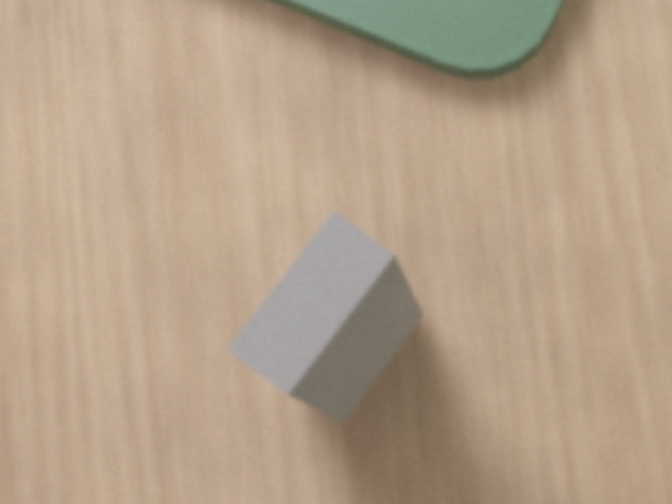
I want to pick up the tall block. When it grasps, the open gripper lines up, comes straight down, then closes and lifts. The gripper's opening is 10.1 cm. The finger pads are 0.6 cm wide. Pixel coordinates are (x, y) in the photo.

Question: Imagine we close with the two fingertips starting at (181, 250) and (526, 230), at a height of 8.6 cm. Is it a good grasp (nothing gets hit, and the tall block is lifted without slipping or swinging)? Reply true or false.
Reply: false
